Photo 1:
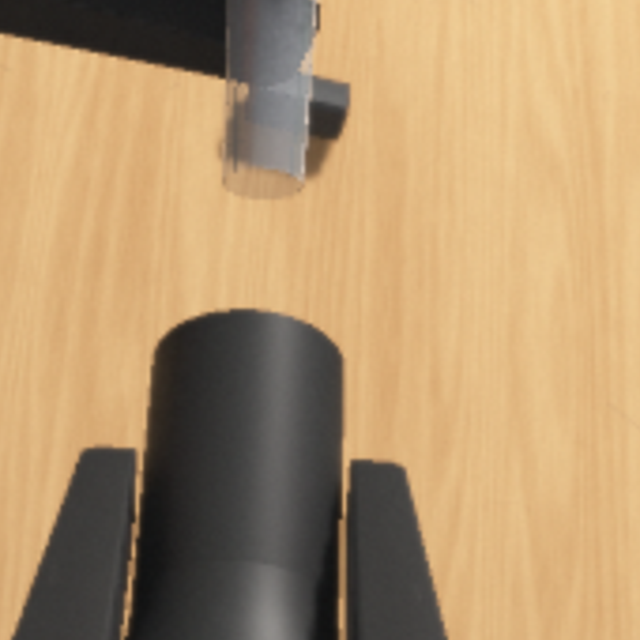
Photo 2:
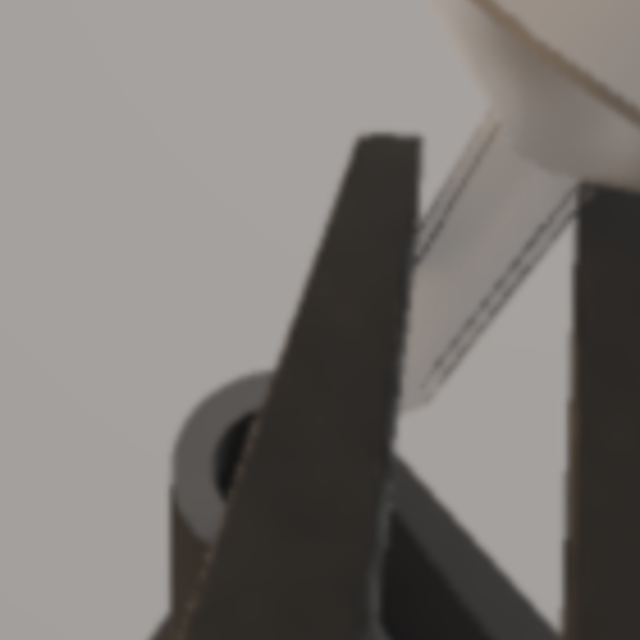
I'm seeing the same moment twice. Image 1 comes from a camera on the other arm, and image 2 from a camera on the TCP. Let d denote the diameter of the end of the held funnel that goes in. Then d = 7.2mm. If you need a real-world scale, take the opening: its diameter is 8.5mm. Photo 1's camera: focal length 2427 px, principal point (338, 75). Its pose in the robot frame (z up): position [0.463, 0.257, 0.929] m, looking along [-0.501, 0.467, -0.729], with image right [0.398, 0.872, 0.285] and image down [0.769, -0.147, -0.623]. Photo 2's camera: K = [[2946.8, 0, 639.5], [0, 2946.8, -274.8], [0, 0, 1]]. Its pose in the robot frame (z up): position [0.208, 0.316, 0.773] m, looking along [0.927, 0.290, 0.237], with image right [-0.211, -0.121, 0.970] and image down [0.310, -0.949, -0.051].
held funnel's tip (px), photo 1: (262, 184)
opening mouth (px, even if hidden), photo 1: (248, 366)
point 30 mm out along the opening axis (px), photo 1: (266, 47)
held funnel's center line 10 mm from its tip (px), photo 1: (269, 57)
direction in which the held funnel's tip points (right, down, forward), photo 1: [-0.04, 0.90, -0.43]
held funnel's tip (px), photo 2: (392, 368)
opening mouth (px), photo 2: (282, 465)
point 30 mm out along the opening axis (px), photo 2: (302, 174)
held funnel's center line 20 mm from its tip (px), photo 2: (519, 182)
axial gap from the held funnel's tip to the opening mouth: 11.5 mm
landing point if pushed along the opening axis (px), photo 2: (381, 470)
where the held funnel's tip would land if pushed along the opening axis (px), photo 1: (255, 316)

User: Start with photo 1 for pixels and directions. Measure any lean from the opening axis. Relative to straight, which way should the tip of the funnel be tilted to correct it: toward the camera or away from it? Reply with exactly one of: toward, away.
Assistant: toward

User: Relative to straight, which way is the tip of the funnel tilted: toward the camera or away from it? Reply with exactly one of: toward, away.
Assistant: away

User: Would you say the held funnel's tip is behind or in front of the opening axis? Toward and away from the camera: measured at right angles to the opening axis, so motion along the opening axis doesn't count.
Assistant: in front

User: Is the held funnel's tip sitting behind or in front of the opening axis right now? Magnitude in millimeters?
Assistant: 5.9 mm in front
